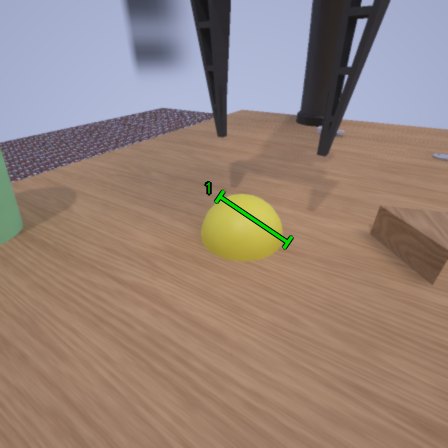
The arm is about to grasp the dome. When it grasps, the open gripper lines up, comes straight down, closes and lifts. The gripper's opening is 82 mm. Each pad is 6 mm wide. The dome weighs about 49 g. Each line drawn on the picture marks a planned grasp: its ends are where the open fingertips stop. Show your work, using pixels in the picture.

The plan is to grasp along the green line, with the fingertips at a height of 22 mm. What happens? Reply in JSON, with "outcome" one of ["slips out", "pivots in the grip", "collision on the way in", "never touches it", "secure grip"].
Open fingertips: (219, 196) and (287, 242)
Way in: clear.
The fingers overlap it by 12 mm from their tips.
They meet a corner or a slope.
That's too steep for friction to hold.
Answer: {"outcome": "slips out"}
